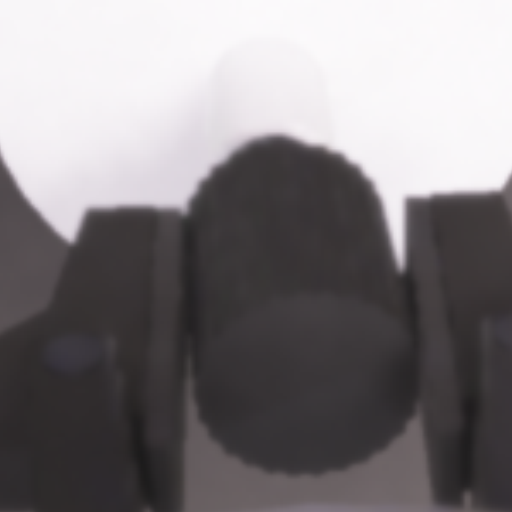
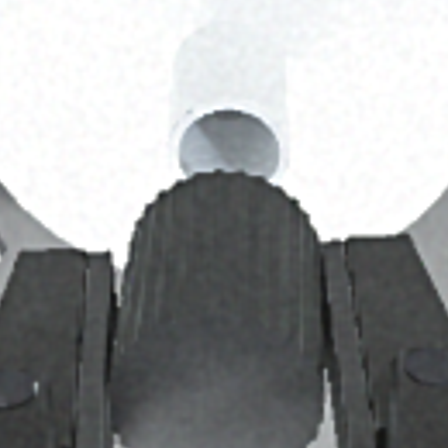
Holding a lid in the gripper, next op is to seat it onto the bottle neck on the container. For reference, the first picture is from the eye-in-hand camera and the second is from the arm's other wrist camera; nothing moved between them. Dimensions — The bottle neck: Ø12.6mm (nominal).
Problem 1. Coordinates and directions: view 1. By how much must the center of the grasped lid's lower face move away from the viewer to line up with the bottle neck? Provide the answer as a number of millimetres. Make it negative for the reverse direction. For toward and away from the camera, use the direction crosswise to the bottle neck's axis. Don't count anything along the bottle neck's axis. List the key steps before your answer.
View 1: leading end at (284, 227), bottle neck at (274, 179)
View 2: leading end at (225, 253), bottle neck at (228, 154)
Let g be the gap along the axis, d the offset away from view 1's camera, and s the offset to the right in view 1
s ≈ 0.5 mm
In view 1 it looks 4.3 mm out along the axis: 0.52 g + 0.85 d = 4.3
In view 2 it looks 9.3 mm out along the axis: 0.49 g - 0.87 d + 0.05 s = 9.3
Solving: g = 13.4 mm, d = -3.1 mm
Final answer: 3.1
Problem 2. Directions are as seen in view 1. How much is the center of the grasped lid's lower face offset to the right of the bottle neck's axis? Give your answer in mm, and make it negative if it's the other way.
0.5
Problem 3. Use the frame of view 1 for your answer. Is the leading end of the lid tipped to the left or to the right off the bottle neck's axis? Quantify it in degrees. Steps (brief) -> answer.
Leading end at (284, 227)
20 mm back along its center line: (306, 364)
If it were straight, that would be at (297, 364)
The difference has a component of 9.0 px to the right
At about 12.56 px/mm, that's 9.0 / 12.56 = 0.7 mm
Its back end leans asin(0.7 / 20) = 2° that way, so its leading end points to the left
Final answer: 2° left
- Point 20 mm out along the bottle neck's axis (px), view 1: (284, 300)
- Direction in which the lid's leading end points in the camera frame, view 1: [-0.18, -0.52, 0.84]
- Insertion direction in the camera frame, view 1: [-0.14, -0.52, 0.84]
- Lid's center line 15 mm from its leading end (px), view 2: (219, 346)
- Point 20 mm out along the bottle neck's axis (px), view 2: (229, 263)
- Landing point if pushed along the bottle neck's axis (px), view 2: (225, 182)
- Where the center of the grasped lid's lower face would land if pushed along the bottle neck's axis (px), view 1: (277, 151)
